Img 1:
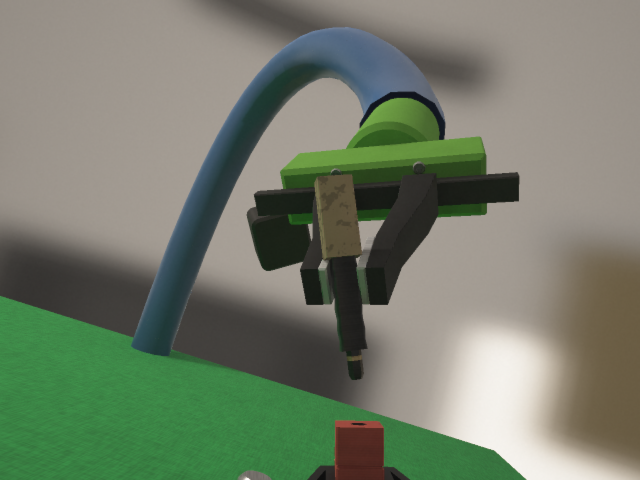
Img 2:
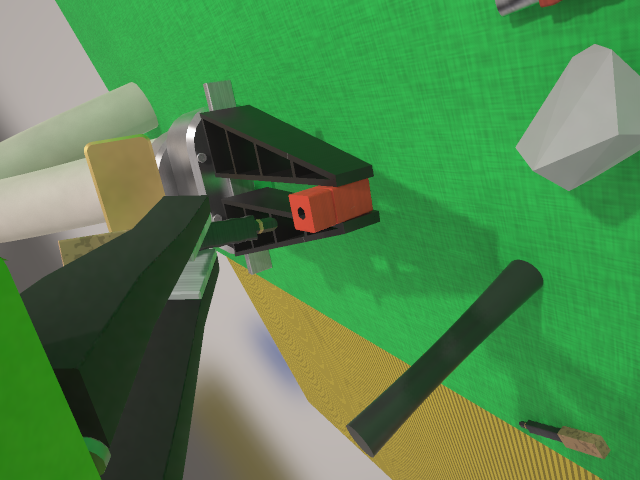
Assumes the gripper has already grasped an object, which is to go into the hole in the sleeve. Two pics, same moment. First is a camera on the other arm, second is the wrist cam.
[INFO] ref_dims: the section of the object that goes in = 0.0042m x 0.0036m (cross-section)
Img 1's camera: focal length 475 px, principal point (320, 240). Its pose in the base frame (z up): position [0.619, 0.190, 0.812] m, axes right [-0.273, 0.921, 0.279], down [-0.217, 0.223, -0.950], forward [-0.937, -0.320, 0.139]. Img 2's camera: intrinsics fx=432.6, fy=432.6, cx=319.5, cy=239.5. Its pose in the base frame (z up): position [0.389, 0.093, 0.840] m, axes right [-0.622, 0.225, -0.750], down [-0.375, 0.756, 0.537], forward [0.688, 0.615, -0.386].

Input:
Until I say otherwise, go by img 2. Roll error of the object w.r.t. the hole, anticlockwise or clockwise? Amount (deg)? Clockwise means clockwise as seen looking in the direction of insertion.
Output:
Hard to tell from this view: somewhere between 13° clockwise and 21° anticlockwise. A closer look or another angle would help.

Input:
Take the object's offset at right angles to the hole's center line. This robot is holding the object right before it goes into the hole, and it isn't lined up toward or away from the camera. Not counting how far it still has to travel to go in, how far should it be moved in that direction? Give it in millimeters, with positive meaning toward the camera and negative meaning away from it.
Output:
-2 mm

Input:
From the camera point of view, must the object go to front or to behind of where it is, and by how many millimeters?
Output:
To behind, 2 mm

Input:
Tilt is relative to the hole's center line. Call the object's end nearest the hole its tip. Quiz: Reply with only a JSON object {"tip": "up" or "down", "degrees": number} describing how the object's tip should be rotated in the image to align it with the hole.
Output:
{"tip": "up", "degrees": 8}
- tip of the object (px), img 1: (357, 379)
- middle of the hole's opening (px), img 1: (358, 424)
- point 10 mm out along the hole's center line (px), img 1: (358, 383)
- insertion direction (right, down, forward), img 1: [-0.02, 0.98, -0.22]
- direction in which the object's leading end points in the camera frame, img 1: [0.11, 0.98, -0.17]
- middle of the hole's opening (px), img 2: (301, 213)
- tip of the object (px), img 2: (275, 223)
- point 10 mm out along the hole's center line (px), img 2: (275, 222)
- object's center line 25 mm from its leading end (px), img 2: (193, 238)
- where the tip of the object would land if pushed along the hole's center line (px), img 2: (304, 213)
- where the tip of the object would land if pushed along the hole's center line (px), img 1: (357, 422)
